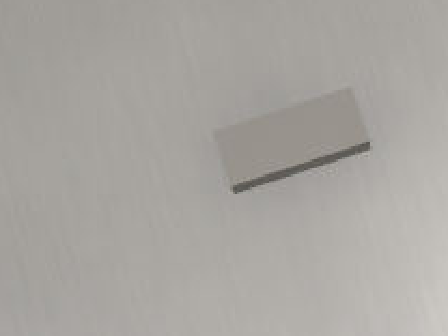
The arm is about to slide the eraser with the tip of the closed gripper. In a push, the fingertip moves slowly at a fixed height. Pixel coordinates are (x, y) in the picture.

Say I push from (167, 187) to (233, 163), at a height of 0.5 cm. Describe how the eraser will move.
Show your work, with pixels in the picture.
In the picture, it goes mostly right.
The center of mass is at (292, 140).
The push's line passes through the center of mass.
Pushing right, through the center of mass, slides it with almost no turn.
Answer: It slides along with almost no turn.
